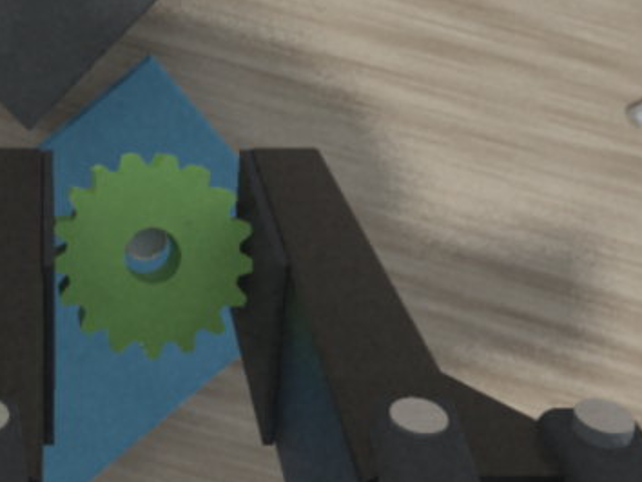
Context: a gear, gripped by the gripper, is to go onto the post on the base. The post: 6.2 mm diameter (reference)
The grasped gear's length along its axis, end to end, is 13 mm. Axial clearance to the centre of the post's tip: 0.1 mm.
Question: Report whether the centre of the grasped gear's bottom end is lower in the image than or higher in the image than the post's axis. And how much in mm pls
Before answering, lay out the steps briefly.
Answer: Leading end at [143, 246], post at [143, 235]
Gap along the axis ≈ 0.1 mm
Pushed straight on, it lands at [143, 246]
Its miss has a component of 10.6 px toward the bottom of the picture
Scale that way ≈ 7.97 px/mm
Offset = 10.6 / 7.97 = 1.3 mm
Final answer: 1.3 mm lower
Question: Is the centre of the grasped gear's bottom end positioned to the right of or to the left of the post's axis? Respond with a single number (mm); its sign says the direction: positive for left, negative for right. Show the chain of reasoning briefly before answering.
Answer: Leading end at [143, 246], post at [143, 235]
Gap along the axis ≈ 0.1 mm
Pushed straight on, it lands at [143, 246]
Its miss has a component of 0.1 px left
Scale that way ≈ 7.92 px/mm
Offset = 0.1 / 7.92 = 0.0 mm
Final answer: 0.0
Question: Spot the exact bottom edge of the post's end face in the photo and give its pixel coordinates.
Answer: [143, 260]
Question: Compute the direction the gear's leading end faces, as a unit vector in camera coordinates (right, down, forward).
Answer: [0.00, 0.07, 1.00]
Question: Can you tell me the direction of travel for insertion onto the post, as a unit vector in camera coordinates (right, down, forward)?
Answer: [0.00, 0.07, 1.00]
